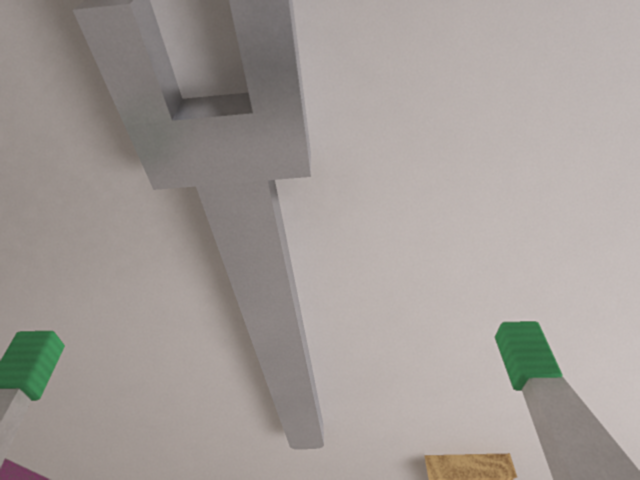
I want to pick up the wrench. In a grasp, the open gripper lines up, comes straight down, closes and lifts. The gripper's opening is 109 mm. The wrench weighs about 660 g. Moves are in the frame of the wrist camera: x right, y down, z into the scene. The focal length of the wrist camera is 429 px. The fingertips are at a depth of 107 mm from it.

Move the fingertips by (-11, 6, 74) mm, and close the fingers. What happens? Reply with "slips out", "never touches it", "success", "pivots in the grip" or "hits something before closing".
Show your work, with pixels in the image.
Open fingertips: (142, 311) and (399, 306)
Their height above the table: 8 mm
Way in: clear.
The fingers overlap it by 5 mm from their tips.
Width at the pads: 21 mm
Once gripped, the pads press on it about 5° from head-on.
Weight: about 660 g
Center of mass: (271, 305), 1 mm horizontally from the middle of where it's gripped
The pads can hold that.
Answer: success
